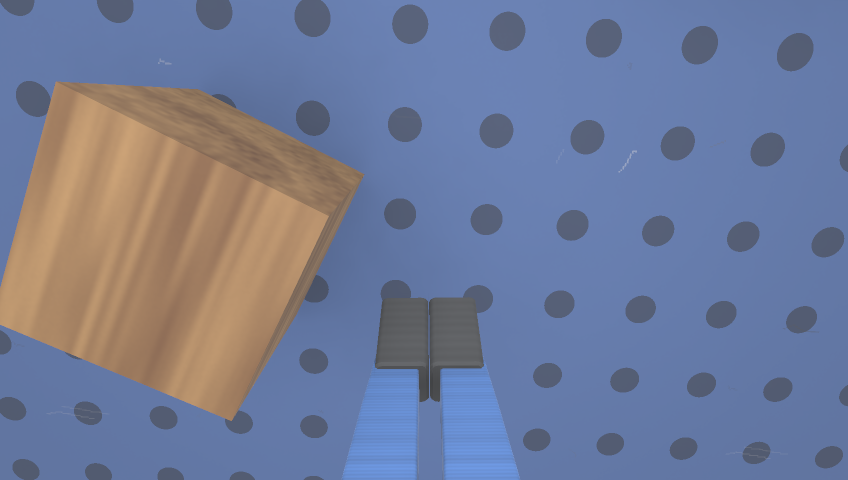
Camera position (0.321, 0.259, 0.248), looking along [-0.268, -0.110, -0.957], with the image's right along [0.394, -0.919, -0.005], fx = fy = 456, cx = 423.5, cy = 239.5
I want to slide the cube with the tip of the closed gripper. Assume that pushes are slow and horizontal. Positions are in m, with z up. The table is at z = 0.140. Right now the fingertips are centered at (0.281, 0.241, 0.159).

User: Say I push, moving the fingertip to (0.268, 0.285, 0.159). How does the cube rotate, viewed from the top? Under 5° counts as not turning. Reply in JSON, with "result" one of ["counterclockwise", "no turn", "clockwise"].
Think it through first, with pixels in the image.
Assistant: The push goes from (428, 315) to (216, 289).
In the image, it goes mostly left.
The center of mass is at (212, 233). Projected to the push's height, it's at (217, 230).
The push's line passes below the center of mass.
Pushing left, below the center of mass, turns it clockwise.
Answer: {"result": "clockwise"}

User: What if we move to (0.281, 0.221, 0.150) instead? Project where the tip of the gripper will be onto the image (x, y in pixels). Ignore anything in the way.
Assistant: (505, 330)
